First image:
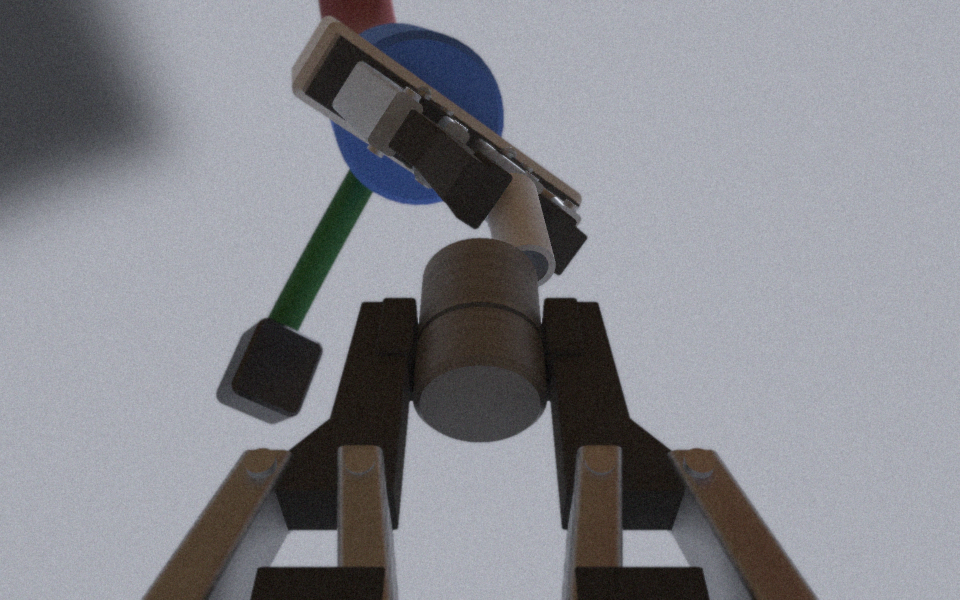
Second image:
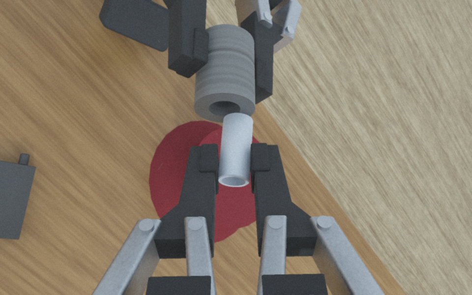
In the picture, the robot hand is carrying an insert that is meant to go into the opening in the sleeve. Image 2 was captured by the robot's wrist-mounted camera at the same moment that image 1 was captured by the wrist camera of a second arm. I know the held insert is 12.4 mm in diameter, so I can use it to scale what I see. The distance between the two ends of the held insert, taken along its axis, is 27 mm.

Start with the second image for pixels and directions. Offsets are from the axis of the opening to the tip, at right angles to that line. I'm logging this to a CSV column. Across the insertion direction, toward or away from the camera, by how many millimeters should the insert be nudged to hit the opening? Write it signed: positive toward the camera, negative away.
8.7
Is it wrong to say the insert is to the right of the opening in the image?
No
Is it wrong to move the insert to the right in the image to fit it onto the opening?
Yes
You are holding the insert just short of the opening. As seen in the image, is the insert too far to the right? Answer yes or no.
Yes
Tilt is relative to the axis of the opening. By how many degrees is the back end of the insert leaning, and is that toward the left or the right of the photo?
3.8°, toward the left.
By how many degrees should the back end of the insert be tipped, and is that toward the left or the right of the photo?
3.8°, toward the right.
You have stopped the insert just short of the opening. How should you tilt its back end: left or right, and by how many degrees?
Right, 3.8°
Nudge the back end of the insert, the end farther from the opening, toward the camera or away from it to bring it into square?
Away from it
